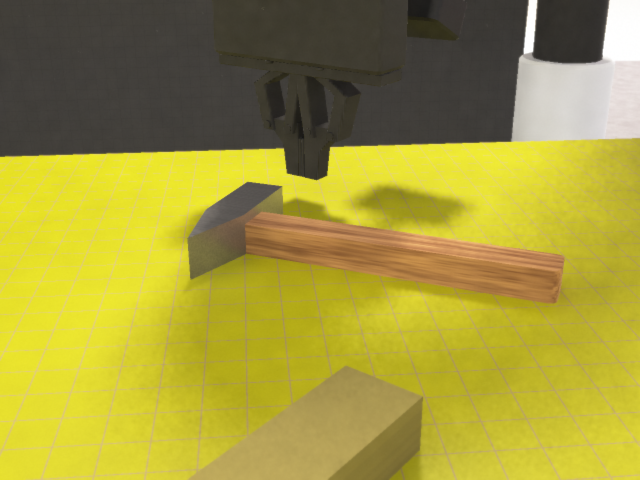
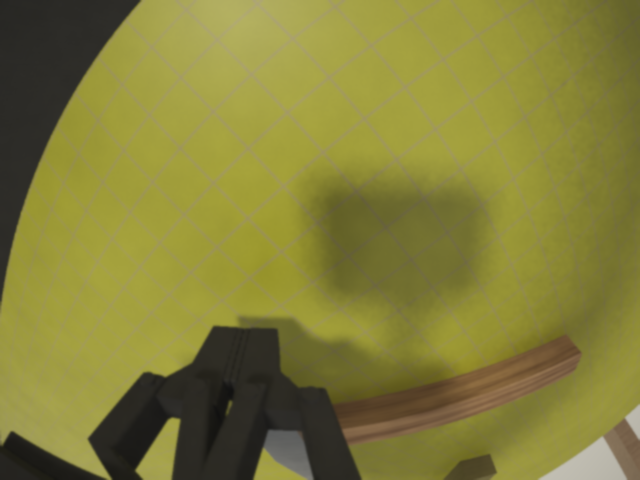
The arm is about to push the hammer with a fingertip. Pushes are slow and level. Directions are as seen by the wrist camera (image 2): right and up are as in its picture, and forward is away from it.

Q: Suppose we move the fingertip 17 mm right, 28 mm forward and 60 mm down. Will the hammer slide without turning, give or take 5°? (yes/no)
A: yes

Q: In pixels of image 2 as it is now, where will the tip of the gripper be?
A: [303, 436]

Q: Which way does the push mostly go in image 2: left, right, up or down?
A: down

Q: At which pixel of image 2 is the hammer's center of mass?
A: [306, 431]

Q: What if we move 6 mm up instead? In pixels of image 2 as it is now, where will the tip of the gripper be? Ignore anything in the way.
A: [245, 322]
